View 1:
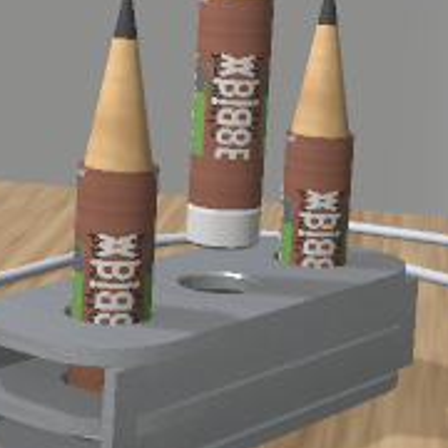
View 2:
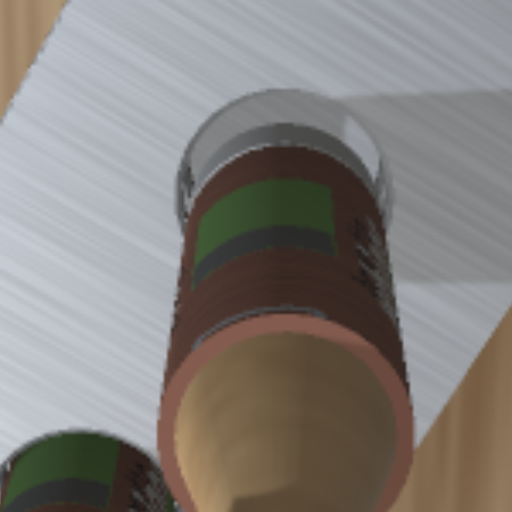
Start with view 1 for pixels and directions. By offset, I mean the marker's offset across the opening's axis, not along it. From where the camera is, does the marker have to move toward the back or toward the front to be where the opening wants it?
front
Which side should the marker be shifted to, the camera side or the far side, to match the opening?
The camera side, 1 mm.
